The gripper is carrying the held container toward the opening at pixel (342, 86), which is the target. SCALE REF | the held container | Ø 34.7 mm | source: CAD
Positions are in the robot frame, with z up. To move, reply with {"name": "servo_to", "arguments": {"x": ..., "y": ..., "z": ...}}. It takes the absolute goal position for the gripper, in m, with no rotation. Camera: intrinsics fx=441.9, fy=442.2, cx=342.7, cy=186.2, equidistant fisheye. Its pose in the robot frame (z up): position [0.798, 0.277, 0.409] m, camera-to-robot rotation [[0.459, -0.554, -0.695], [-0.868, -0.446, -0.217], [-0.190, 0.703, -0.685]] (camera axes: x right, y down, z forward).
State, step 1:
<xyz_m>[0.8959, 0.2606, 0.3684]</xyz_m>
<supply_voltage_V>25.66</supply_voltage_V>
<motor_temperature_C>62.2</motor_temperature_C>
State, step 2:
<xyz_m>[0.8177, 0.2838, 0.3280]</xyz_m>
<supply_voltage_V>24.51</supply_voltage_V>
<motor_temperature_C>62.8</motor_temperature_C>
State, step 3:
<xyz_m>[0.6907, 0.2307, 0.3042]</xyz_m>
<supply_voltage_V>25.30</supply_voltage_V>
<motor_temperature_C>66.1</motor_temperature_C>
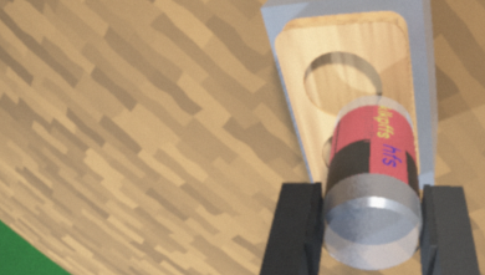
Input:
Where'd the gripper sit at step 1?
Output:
[0.8959, 0.2606, 0.3684]

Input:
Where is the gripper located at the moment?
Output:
[0.6907, 0.2307, 0.3042]
